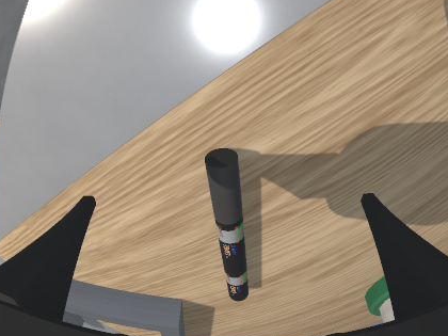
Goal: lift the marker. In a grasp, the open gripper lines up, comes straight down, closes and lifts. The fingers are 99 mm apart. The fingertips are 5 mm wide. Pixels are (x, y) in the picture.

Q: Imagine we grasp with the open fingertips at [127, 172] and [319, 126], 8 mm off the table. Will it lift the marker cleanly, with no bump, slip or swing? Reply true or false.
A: false
